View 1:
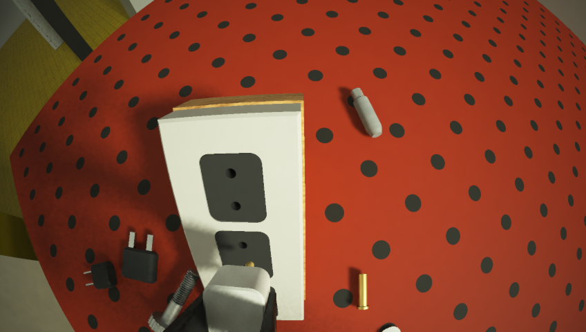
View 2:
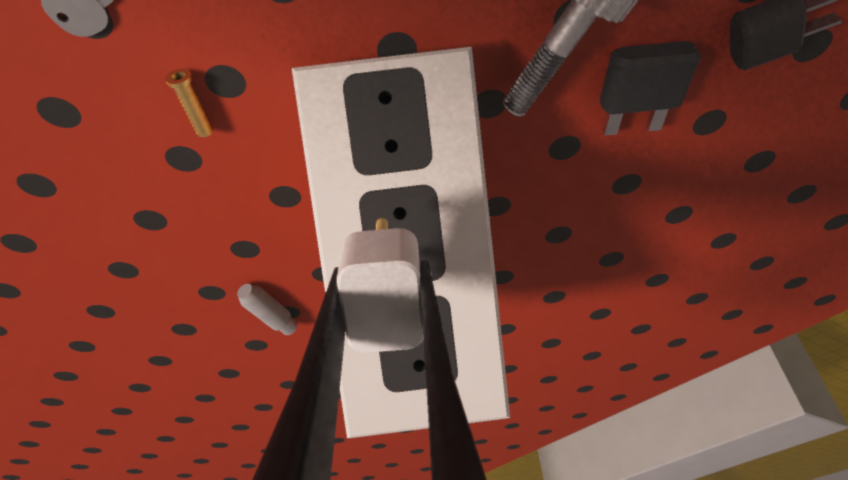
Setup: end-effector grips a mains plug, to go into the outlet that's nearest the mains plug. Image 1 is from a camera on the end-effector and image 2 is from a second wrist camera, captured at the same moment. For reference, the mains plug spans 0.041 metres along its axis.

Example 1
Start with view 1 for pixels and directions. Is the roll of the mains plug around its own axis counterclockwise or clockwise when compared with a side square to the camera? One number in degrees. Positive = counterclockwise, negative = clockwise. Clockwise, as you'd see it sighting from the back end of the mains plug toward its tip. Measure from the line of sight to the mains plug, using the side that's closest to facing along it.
19

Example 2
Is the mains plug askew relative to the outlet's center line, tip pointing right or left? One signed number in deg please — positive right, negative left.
5

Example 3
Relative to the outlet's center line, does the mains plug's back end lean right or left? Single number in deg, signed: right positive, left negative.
-5

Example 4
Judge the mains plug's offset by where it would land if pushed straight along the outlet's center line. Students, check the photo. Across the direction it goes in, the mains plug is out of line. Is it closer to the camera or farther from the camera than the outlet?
Closer

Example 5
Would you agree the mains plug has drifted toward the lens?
Yes

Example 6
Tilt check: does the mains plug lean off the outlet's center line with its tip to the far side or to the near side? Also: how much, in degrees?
21° to the far side

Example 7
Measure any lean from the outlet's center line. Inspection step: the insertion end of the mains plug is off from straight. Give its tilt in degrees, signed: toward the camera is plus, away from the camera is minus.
-21°

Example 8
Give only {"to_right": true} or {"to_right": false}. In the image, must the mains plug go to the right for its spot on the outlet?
{"to_right": false}
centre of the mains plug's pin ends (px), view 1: [250, 280]
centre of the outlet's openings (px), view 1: [244, 256]
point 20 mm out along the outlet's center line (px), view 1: [238, 281]
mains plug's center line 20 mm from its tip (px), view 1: [243, 298]
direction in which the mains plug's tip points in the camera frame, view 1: [0.02, -0.03, 1.00]
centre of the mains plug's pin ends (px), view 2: [384, 244]
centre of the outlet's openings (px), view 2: [402, 236]
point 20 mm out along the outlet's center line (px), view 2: [401, 243]
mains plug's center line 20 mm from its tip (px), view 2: [383, 274]
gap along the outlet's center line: 18.5 mm
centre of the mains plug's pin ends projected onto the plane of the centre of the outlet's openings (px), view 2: [387, 238]
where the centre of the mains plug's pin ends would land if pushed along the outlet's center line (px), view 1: [255, 257]

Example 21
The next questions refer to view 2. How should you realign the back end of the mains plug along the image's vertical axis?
Tilt it up
